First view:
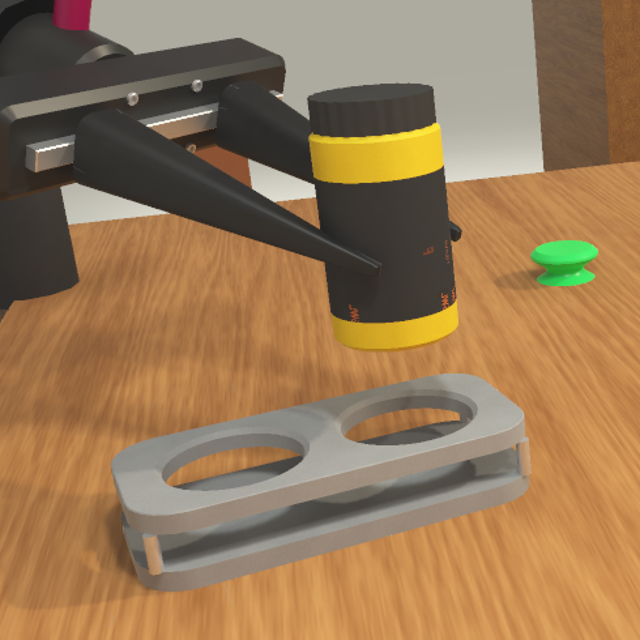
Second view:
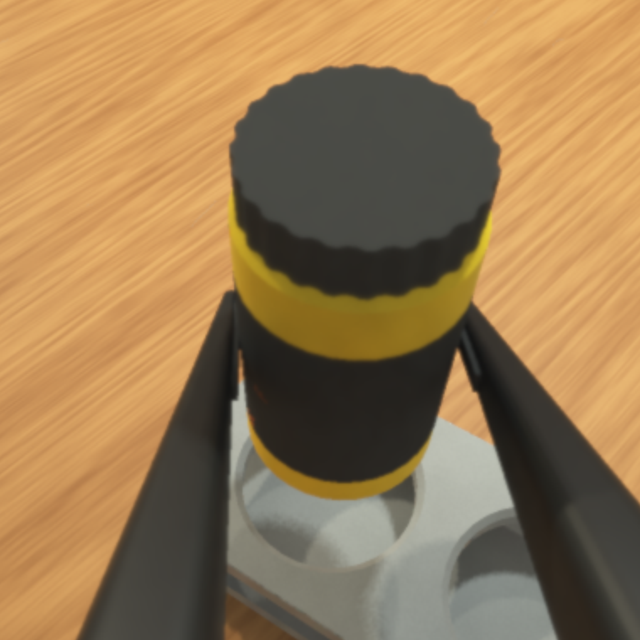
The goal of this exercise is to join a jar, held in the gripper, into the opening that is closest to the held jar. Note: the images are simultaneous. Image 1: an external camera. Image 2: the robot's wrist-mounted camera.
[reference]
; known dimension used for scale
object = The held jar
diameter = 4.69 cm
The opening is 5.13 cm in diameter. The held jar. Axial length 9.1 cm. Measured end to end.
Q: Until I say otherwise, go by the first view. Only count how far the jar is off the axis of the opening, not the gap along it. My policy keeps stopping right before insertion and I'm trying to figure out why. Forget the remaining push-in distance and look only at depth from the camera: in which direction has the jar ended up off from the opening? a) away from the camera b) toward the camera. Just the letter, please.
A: b
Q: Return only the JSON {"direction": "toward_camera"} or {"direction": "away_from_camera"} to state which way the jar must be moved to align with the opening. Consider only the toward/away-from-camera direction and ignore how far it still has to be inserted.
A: {"direction": "away_from_camera"}
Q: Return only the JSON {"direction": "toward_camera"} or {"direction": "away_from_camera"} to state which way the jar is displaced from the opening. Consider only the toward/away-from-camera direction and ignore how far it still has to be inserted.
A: {"direction": "toward_camera"}
